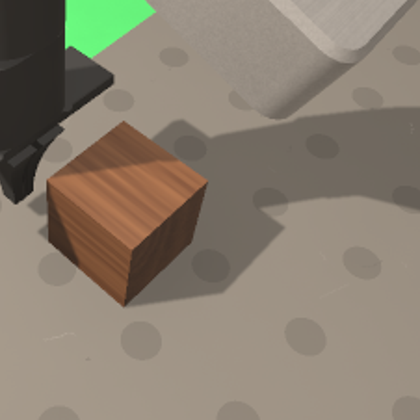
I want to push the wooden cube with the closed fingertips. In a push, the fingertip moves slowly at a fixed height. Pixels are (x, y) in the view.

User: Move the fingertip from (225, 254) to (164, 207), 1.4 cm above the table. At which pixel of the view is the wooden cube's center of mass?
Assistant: (123, 213)

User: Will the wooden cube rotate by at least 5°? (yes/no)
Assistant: yes
